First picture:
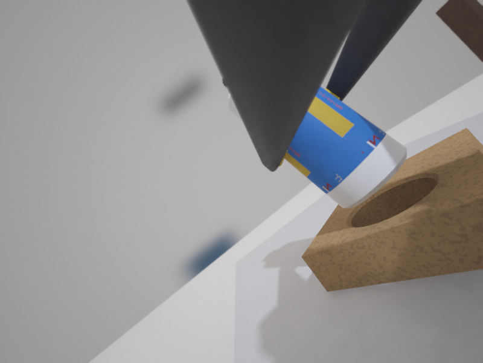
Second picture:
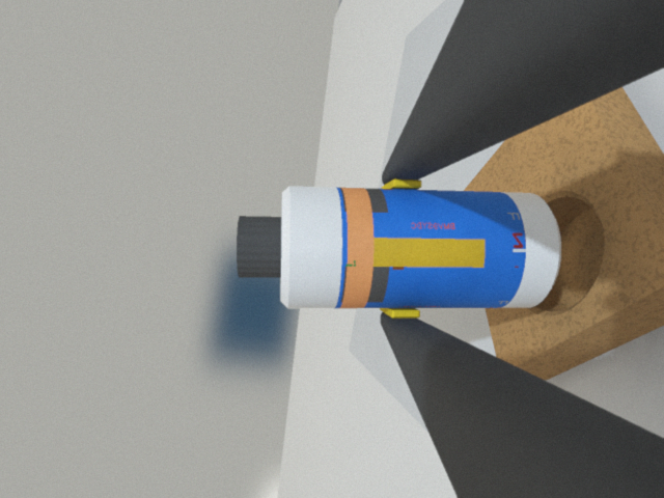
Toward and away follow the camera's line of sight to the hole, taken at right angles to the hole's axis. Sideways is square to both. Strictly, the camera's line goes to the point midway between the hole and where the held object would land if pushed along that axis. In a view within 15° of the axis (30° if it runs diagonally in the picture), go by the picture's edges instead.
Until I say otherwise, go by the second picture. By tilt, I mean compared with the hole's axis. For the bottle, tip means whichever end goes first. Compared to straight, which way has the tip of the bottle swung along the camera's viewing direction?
Toward the camera
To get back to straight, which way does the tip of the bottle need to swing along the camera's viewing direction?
Away from the camera
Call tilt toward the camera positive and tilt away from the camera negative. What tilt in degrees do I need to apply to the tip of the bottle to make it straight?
-8°
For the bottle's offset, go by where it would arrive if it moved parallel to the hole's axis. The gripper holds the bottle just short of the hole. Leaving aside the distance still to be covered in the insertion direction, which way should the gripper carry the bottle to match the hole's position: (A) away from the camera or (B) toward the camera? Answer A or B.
A
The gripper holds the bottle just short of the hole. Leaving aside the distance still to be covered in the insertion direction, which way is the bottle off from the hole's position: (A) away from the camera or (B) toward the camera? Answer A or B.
B
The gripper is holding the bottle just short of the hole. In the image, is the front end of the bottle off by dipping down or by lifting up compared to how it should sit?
up
